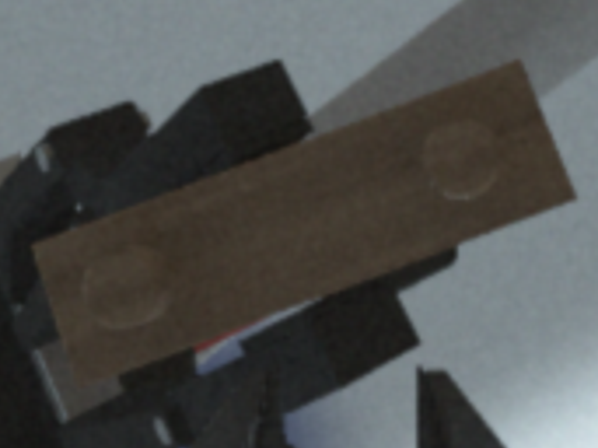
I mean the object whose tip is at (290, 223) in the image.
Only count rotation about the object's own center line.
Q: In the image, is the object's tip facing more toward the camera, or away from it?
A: Toward

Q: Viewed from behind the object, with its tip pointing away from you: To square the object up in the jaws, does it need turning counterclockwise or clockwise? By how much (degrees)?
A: Clockwise, 6°

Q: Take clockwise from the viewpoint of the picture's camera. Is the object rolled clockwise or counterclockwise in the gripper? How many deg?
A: Clockwise, 6°
